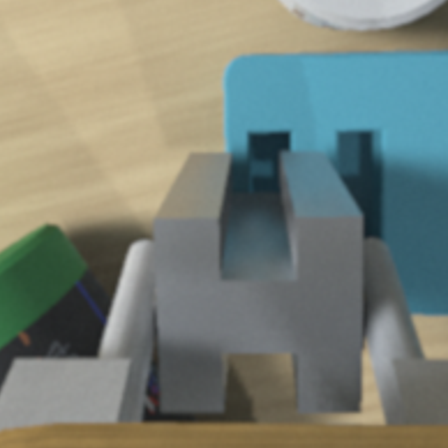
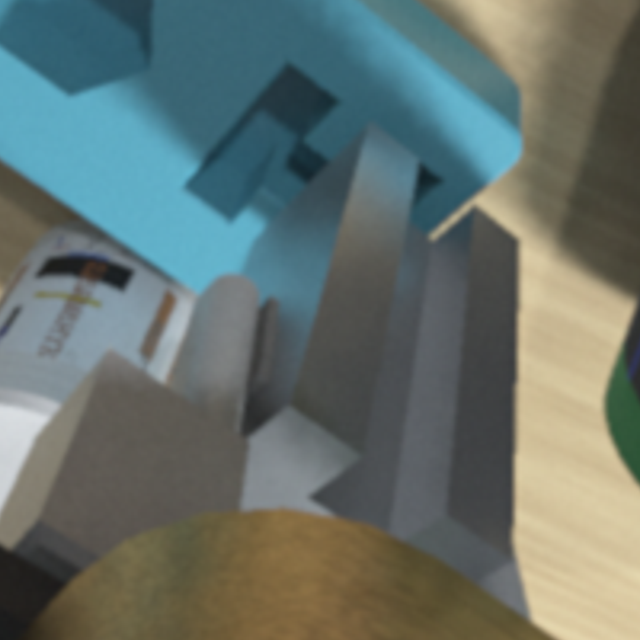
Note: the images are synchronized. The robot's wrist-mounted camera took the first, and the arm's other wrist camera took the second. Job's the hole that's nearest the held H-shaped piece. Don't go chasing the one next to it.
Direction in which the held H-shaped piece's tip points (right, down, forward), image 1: [0.06, -0.15, 0.99]
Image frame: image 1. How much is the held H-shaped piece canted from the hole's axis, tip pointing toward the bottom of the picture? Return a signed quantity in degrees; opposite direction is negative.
0
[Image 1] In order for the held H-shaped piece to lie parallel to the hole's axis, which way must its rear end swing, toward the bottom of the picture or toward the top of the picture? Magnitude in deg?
0°
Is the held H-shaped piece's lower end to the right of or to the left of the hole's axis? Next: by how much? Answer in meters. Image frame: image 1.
Left, 0.0150 m
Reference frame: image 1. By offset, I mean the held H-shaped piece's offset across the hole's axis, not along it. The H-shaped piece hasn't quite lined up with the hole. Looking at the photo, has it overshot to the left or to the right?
It has overshot to the left.
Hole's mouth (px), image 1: [315, 196]
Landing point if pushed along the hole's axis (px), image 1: [257, 211]
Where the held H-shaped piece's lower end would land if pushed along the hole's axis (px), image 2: [386, 221]
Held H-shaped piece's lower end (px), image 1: [257, 216]
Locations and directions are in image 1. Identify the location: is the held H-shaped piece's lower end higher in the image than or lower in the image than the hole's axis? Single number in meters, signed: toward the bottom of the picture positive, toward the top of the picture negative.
+0.0043
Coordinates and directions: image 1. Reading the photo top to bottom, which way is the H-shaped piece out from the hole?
Toward the bottom
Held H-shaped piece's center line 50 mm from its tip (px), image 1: [258, 285]
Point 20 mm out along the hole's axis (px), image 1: [321, 216]
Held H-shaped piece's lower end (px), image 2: [382, 239]
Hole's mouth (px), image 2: [307, 186]
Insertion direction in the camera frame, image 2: [0.18, -0.57, 0.80]
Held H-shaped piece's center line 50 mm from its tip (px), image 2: [335, 453]
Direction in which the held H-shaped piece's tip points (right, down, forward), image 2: [0.20, -0.56, 0.80]
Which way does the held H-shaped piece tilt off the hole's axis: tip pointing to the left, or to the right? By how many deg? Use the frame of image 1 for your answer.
Left, 1°
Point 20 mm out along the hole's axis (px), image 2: [286, 252]
